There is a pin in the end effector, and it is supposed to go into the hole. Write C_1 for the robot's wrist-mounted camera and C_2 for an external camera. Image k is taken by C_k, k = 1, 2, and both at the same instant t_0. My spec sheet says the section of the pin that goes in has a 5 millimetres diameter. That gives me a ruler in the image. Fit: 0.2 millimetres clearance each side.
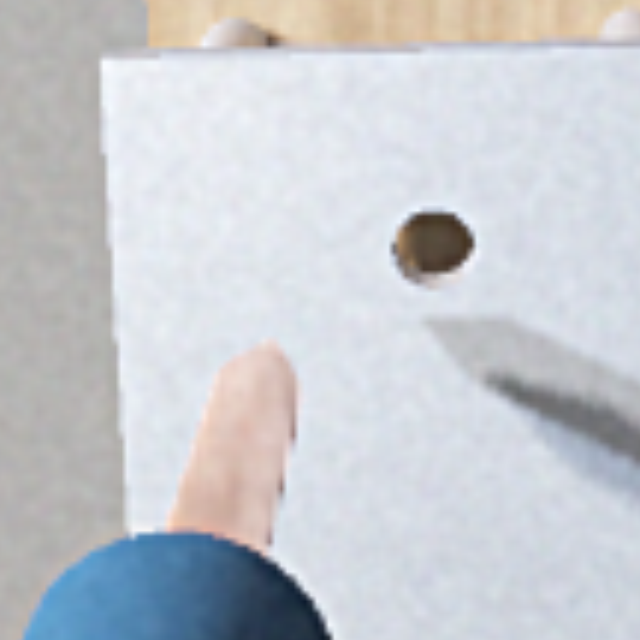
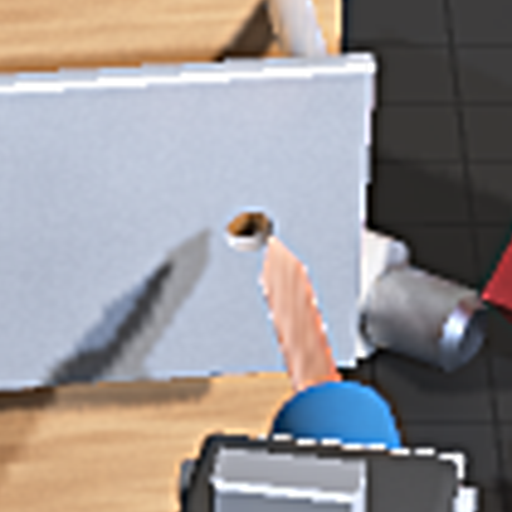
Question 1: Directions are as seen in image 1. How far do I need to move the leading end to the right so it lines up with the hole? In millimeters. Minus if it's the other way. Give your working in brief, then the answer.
Leading end at [272, 343], hole at [434, 249]
Gap along the axis ≈ 14.7 mm
Pushed straight in, it lands at [296, 257]
Its miss has a component of 134.4 px to the left
Scale that way ≈ 15.56 px/mm
Offset = 134.4 / 15.56 = 8.6 mm
Answer: 8.6
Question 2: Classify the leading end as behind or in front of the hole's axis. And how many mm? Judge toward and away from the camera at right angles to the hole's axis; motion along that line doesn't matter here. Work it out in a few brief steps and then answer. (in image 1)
Image 1: leading end at [272, 343], hole at [434, 249]
Image 2: leading end at [272, 238], hole at [249, 231]
Let g be the gap along the axis, d the offset away from image 1's camera, and s the offset to the right in image 1
s ≈ -8.6 mm
In image 1 it looks 6.2 mm out along the axis: 0.33 g + 0.94 d + 0.09 s = 6.2
In image 2 it looks 1.4 mm out along the axis: 0.58 g - 0.38 d + 0.72 s = 1.4
Solving: g = 14.6 mm, d = 2.3 mm
Answer: 2.3 mm behind
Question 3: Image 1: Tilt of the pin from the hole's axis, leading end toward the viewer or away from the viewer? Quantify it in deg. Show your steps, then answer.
If it were straight, the pin would be seen about 23° from end-on
It's seen about 23° from end-on
Its back end leans 23 - 23 = 0°
Answer: 0 deg
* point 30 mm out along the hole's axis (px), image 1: [415, 447]
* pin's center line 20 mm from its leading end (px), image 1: [228, 498]
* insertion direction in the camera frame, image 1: [-0.01, -0.20, 0.98]
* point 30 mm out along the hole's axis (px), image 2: [295, 385]
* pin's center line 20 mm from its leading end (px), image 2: [303, 342]
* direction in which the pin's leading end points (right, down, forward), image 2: [-0.14, -0.65, 0.75]
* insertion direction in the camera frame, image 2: [-0.14, -0.65, 0.75]
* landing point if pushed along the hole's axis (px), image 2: [250, 165]
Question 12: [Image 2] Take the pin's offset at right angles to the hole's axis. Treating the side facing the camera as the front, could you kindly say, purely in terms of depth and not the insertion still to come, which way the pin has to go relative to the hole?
Toward the back
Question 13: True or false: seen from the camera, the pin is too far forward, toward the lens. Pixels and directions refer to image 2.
True
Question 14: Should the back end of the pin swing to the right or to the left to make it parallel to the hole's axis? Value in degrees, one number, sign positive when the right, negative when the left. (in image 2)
0
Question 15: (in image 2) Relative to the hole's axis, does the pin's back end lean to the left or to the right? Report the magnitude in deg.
0 deg
